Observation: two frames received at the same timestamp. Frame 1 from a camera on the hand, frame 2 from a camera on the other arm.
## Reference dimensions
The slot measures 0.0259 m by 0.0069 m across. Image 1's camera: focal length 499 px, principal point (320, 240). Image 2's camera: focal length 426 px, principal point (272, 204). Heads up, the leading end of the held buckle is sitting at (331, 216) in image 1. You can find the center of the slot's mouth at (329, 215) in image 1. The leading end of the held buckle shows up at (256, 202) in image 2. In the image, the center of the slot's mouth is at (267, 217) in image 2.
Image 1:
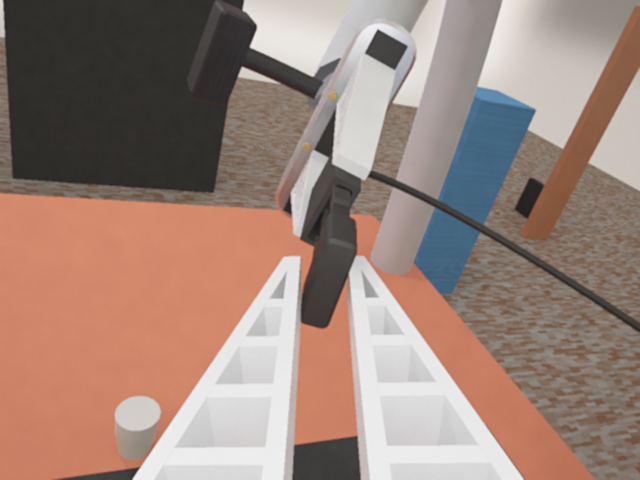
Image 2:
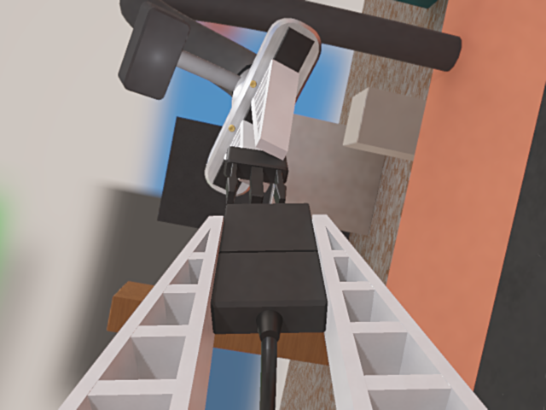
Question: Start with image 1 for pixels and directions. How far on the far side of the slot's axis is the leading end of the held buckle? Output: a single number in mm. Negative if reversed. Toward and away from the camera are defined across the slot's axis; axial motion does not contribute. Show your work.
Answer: Image 1: leading end at (331, 216), slot at (329, 215)
Image 2: leading end at (256, 202), slot at (267, 217)
Let g be the gap along the axis, d the offset away from image 1's camera, and s the offset to the right in image 1
s ≈ 0.9 mm
In image 1 it looks 0.3 mm out along the axis: 0.42 g + 0.91 d - 0.01 s = 0.3
In image 2 it looks 5.9 mm out along the axis: 0.5 g - 0.31 d - 0.81 s = 5.9
Solving: g = 10.5 mm, d = -4.5 mm
Answer: -4.5
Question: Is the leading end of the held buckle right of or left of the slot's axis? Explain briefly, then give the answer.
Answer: Leading end at (331, 216), slot at (329, 215)
Gap along the axis ≈ 10.6 mm
Pushed straight in, it lands at (333, 204)
Its miss has a component of 2.5 px right
Scale that way ≈ 2.63 px/mm
Offset = 2.5 / 2.63 = 1.0 mm
Answer: right
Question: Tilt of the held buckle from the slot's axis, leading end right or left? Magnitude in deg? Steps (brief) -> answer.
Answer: Leading end at (331, 216)
30 mm back along its center line: (328, 256)
If it were straight, that would be at (326, 257)
The difference has a component of 2.1 px right
At about 3.26 px/mm, that's 2.1 / 3.26 = 0.6 mm
Its back end leans asin(0.6 / 30) = 1° that way, so its leading end points left
Answer: left, 1°
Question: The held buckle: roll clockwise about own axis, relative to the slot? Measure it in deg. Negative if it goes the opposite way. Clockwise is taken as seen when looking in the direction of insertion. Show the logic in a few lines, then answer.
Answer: Across its leading end, its midline runs from (323, 214) to (340, 219)
Matched to the slot, that would run from (324, 212) to (339, 220)
So it's rolled about 10° counterclockwise
Answer: -10
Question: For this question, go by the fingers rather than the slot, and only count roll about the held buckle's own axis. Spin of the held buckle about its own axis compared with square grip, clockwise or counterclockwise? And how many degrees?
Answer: clockwise, 18°
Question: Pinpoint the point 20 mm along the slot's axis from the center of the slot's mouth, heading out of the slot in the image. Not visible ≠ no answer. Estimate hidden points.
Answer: (326, 239)
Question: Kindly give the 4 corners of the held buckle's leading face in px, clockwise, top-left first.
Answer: (333, 186), (350, 191), (330, 245), (314, 240)
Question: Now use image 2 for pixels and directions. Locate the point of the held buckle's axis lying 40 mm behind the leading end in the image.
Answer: (256, 163)
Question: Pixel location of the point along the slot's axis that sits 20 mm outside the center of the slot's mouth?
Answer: (267, 192)
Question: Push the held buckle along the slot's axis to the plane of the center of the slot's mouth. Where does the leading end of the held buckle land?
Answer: (255, 215)
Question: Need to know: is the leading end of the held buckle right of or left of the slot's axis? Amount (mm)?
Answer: left, 4.5 mm
